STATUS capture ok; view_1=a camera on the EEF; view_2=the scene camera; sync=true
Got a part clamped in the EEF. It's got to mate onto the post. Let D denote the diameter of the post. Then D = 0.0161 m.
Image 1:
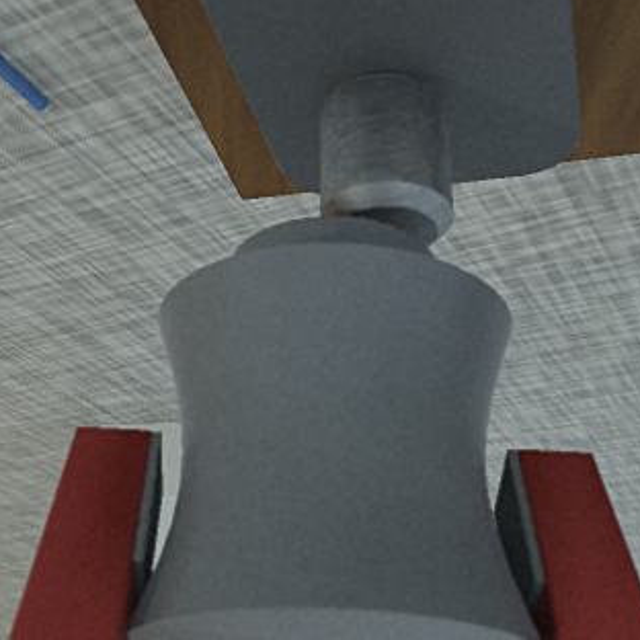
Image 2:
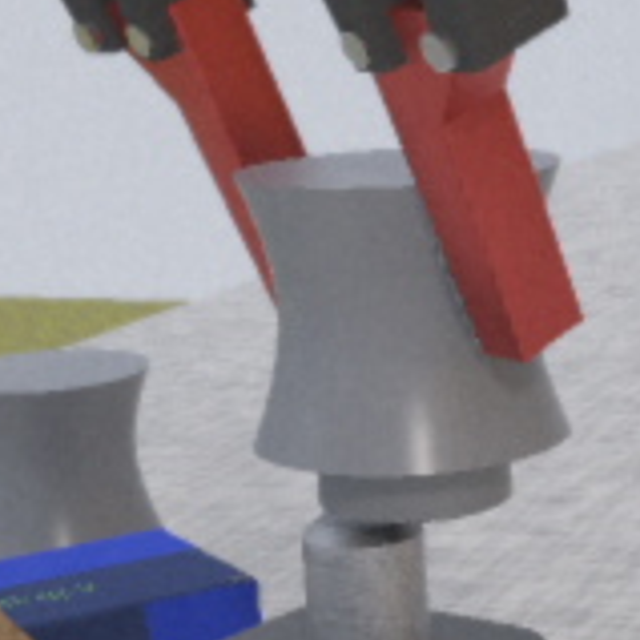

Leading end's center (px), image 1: [333, 269]
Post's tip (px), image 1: [387, 232]
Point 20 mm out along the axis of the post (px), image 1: [392, 392]
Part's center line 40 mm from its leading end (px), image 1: [331, 627]
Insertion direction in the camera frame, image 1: [0.04, -0.80, 0.60]
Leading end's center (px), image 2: [416, 497]
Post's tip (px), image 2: [361, 516]
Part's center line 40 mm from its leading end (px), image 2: [398, 188]
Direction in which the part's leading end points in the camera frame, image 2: [0.05, 0.97, 0.24]
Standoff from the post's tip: 2.7 mm
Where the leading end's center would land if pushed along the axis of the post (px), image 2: [417, 517]
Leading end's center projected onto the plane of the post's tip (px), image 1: [333, 249]
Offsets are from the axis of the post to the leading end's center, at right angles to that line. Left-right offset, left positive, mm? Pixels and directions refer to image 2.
-7.2 mm
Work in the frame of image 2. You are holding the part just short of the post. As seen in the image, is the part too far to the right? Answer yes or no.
Yes
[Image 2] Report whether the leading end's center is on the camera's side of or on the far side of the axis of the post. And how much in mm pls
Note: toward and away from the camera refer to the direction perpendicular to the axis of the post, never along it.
Camera's side, 2.5 mm
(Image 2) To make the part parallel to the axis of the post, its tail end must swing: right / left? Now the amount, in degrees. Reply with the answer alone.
0°
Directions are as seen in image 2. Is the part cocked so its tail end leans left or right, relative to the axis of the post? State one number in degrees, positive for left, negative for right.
0
